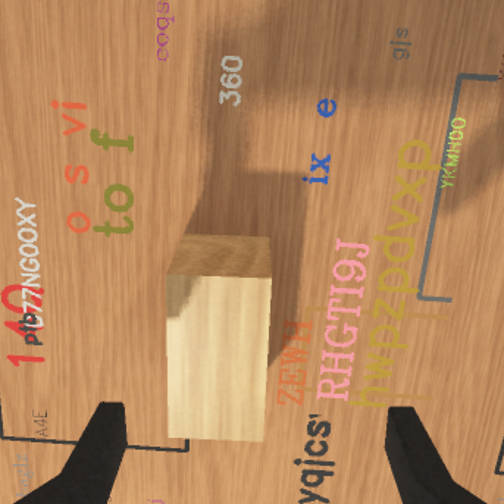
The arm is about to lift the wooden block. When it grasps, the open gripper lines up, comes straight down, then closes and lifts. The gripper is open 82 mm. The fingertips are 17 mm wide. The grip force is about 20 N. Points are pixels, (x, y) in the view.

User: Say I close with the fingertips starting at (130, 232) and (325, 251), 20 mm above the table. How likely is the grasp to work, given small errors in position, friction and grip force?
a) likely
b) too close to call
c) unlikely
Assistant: b
